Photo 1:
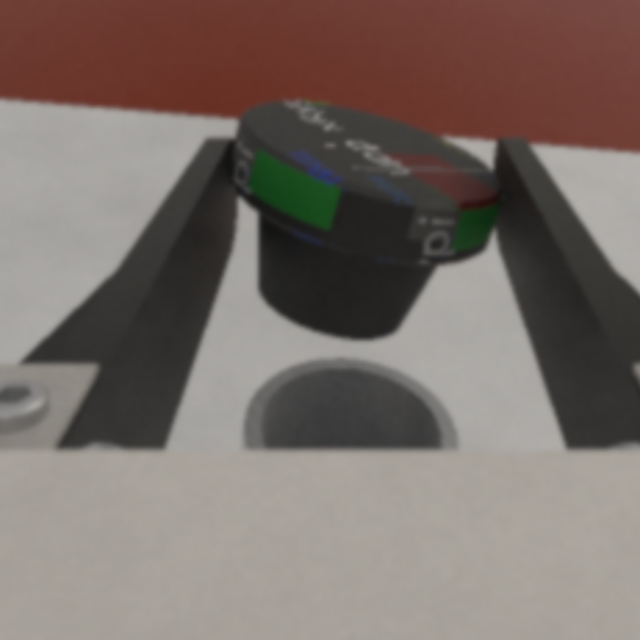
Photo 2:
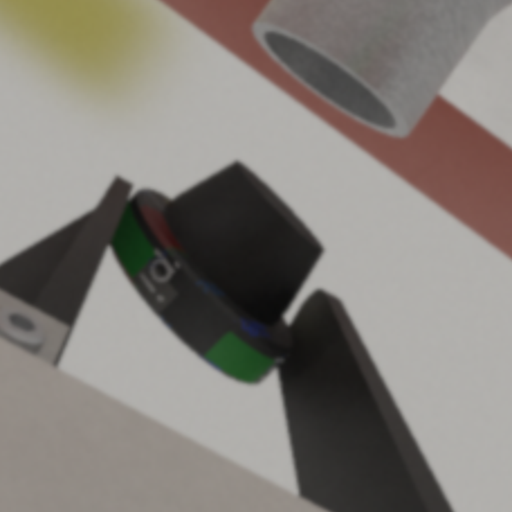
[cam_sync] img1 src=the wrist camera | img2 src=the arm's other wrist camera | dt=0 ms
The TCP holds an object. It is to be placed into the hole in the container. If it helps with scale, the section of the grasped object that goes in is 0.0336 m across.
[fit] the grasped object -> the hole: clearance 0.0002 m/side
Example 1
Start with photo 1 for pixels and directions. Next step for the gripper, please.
Swing the object's back end 7 degrees left and 10 degrees towards the camera, pivoting on its leading end. Move the object 7.1 mm right. Then slide it straight in.
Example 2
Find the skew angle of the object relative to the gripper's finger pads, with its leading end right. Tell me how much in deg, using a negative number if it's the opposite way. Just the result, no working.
-15
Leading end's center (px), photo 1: [330, 300]
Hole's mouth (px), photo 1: [351, 428]
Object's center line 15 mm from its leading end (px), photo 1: [352, 222]
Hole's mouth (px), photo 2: [328, 81]
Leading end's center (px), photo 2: [280, 205]
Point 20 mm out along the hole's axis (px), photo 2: [273, 157]
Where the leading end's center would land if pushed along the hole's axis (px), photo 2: [354, 101]
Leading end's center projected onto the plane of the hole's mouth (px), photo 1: [313, 424]
